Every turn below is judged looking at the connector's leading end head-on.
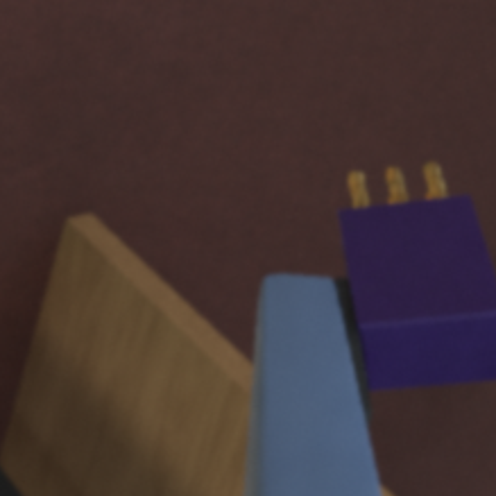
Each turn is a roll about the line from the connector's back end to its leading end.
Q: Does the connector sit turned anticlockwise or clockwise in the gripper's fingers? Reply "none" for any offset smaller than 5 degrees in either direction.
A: Clockwise
